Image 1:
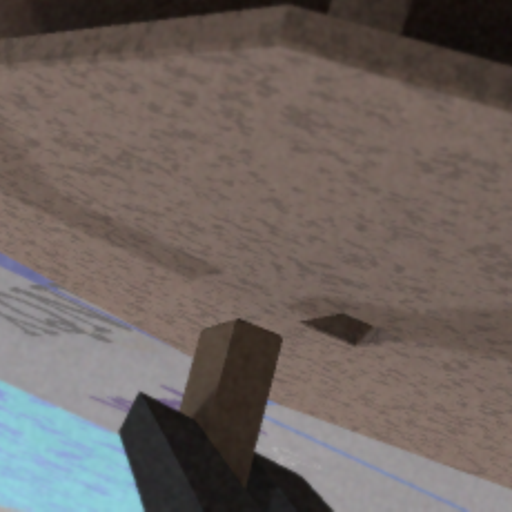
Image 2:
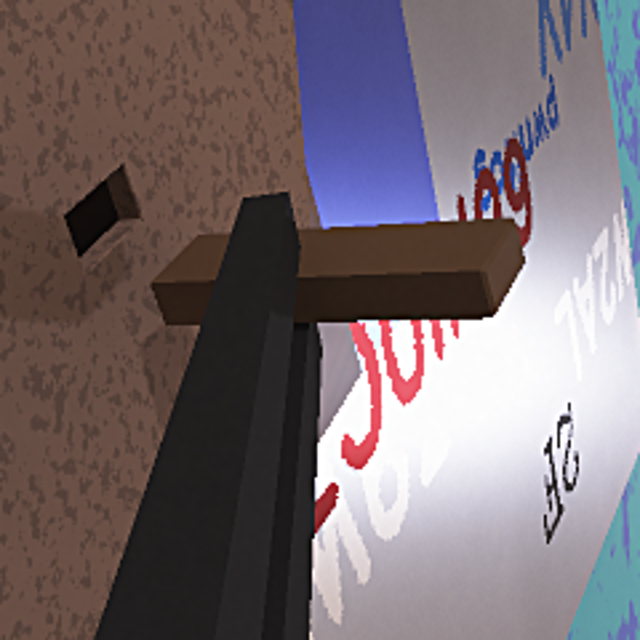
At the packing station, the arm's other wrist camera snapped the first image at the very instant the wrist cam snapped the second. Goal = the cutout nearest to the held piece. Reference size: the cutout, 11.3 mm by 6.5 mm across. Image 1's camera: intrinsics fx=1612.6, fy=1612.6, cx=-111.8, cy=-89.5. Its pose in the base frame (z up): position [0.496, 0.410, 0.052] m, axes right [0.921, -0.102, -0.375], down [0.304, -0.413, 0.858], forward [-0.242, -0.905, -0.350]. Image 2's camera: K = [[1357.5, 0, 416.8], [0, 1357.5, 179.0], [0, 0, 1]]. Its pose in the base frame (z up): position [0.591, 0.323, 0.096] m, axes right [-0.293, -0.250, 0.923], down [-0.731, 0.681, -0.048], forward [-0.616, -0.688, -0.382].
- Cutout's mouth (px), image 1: [349, 331]
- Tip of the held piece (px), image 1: [241, 331]
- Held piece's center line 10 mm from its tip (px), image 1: [216, 426]
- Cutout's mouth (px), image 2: [105, 217]
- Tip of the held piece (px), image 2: [179, 279]
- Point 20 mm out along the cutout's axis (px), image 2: [279, 209]
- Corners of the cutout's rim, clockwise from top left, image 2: [65, 216], [123, 164], [141, 218], [85, 273]
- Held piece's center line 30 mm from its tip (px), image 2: [438, 269]
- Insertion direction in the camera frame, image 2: [-0.92, 0.05, 0.38]
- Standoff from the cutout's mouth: 4 mm
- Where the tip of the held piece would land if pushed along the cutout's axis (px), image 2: [149, 280]
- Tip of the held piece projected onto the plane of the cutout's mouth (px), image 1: [252, 296]
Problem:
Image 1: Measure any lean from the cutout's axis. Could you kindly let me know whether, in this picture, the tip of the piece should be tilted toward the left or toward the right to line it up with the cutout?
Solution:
The tip should be tilted toward the right.
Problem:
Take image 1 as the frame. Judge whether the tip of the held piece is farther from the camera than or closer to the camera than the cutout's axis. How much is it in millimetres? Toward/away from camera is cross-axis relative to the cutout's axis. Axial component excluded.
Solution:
0 mm
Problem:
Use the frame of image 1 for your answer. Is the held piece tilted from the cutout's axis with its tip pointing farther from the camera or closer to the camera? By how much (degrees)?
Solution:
Farther, 1°
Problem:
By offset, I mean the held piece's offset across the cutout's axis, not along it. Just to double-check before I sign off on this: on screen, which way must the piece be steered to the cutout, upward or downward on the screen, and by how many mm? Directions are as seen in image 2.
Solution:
Upward, 7 mm
